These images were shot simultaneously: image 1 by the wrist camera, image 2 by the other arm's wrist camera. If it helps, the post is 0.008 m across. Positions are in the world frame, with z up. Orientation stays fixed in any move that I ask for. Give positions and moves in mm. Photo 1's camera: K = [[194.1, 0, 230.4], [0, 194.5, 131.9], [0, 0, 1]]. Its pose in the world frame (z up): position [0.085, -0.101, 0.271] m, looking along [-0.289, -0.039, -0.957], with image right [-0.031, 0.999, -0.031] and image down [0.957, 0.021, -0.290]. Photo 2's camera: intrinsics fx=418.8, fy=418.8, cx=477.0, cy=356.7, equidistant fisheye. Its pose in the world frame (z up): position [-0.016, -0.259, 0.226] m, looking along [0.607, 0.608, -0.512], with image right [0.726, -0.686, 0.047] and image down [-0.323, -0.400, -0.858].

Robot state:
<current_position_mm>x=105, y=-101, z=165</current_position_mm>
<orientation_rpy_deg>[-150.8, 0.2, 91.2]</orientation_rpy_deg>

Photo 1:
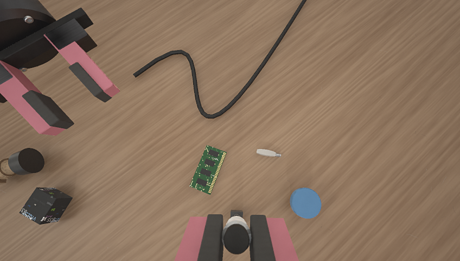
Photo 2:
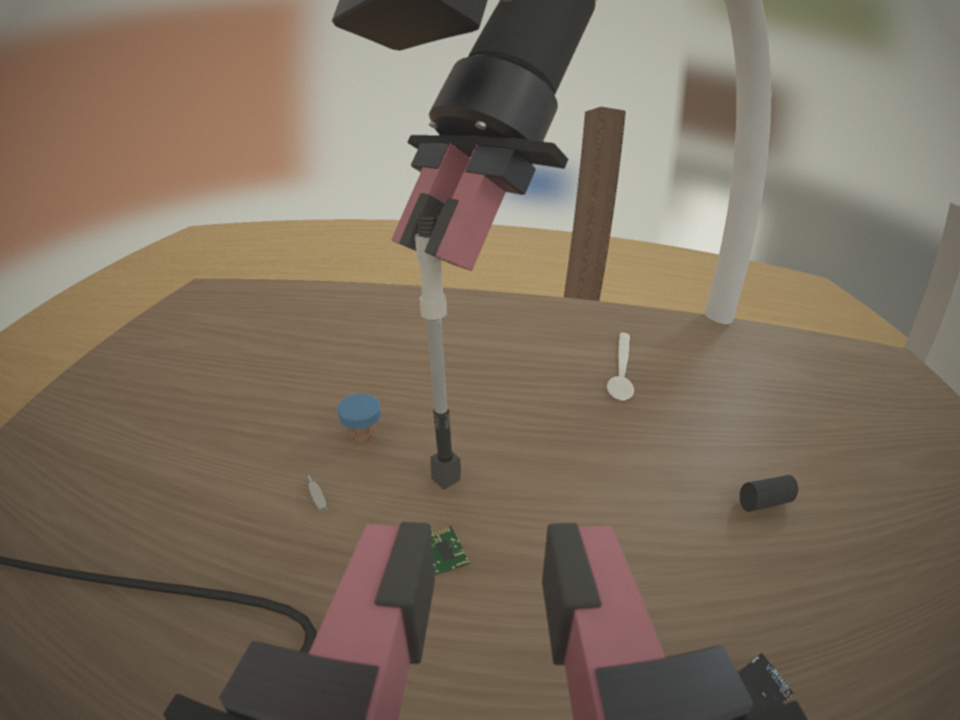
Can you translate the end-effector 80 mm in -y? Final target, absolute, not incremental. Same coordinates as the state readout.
x=105, y=-181, z=165
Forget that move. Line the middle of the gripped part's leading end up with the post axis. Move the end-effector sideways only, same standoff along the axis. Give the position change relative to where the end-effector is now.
x=0, y=0, z=0
